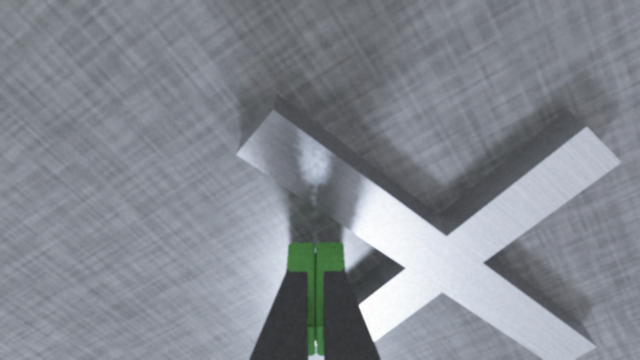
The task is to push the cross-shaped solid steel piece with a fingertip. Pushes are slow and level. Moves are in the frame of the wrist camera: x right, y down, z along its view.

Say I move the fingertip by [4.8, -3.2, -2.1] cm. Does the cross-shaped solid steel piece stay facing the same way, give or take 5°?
No.
